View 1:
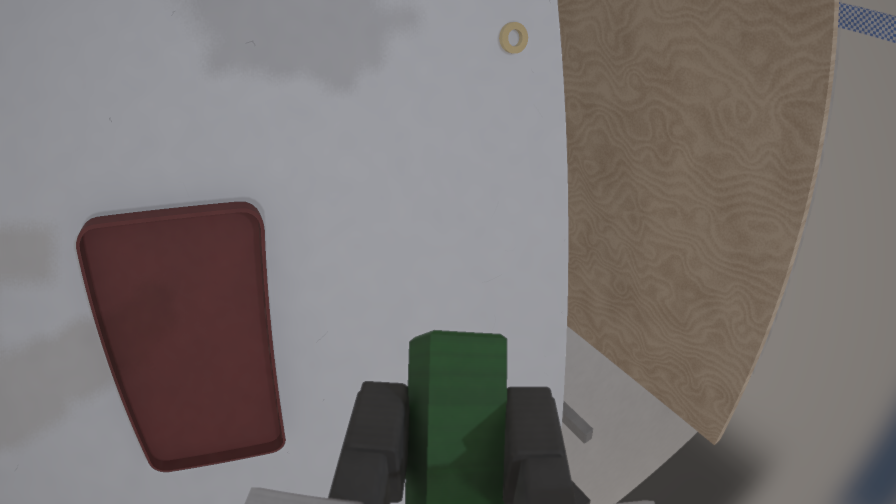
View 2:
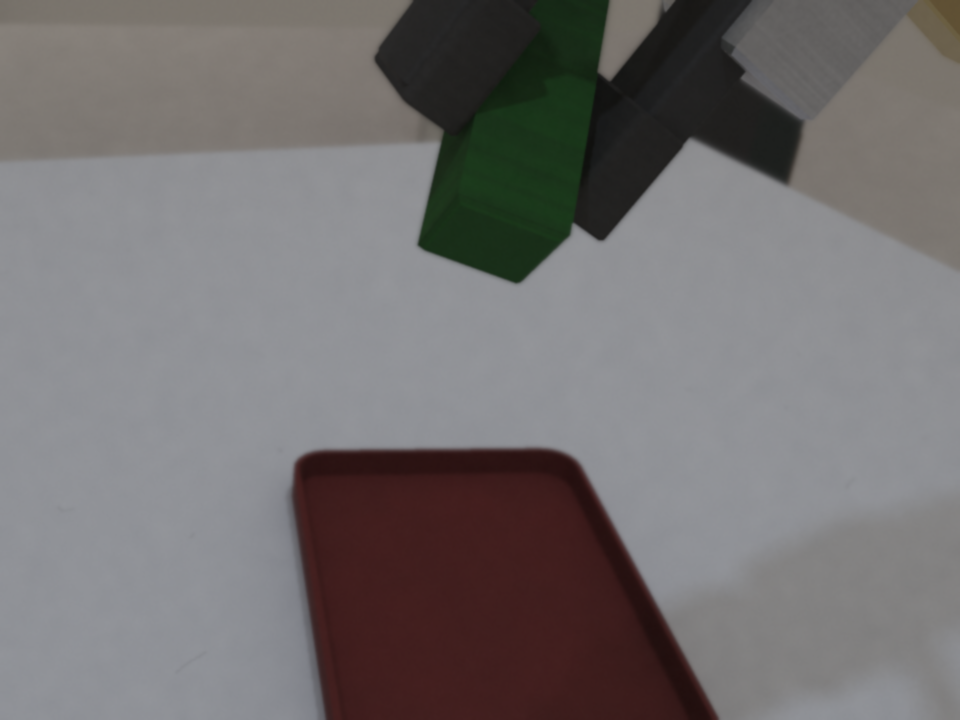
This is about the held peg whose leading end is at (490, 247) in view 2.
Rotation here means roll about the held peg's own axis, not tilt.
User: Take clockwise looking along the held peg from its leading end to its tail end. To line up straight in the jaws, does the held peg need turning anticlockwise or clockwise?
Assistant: clockwise
